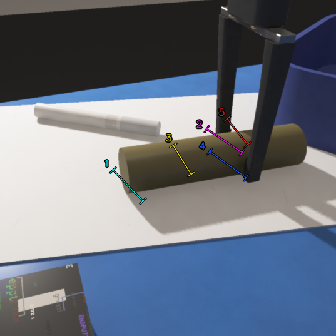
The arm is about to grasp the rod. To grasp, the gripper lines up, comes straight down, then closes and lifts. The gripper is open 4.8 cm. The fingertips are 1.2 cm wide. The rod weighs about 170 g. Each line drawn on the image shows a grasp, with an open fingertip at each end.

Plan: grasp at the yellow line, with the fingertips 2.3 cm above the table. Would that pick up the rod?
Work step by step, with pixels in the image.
Open fingertips: (173, 145) and (191, 174)
Way in: clear.
The fingers overlap it by 1.6 cm from their tips.
Width at the pads: 3.8 cm
Once gripped, the pads press on it about 15° from head-on.
Weight: about 170 g
Center of mass: (214, 156), 3.1 cm horizontally from the middle of where it's gripped
The pads can hold that.
Answer: Yes.
